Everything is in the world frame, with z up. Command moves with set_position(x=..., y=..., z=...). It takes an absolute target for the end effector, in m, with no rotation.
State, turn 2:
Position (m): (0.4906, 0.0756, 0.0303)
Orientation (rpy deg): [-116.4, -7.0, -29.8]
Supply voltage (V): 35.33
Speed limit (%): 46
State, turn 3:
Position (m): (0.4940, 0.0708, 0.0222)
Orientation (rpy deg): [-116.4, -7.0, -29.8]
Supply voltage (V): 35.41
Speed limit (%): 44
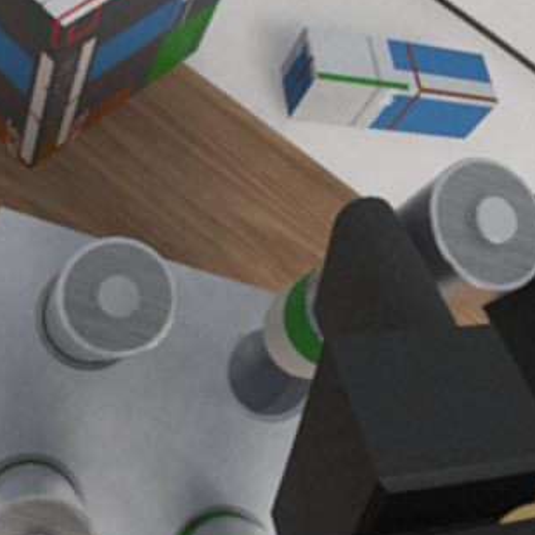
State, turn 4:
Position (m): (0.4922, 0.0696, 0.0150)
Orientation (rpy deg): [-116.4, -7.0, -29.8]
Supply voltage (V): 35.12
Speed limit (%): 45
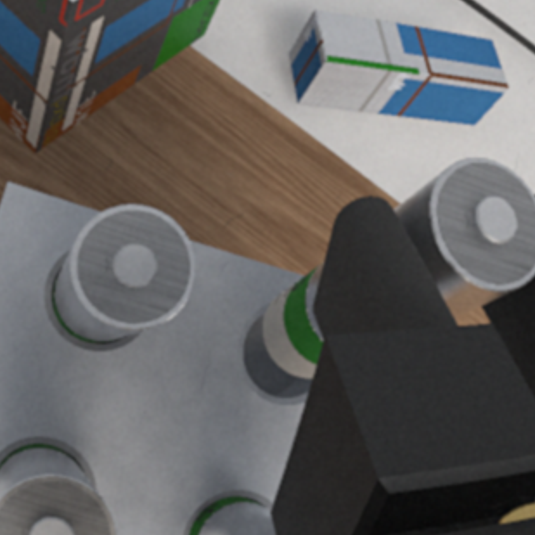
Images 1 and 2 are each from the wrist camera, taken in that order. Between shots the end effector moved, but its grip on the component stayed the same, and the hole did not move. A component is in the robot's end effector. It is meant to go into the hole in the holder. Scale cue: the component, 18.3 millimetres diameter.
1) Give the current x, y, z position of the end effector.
(0.4922, 0.0696, 0.0150)
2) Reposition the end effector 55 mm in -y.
set_position(x=0.4922, y=0.0146, z=0.0150)
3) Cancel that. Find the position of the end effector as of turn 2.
(0.4906, 0.0756, 0.0303)
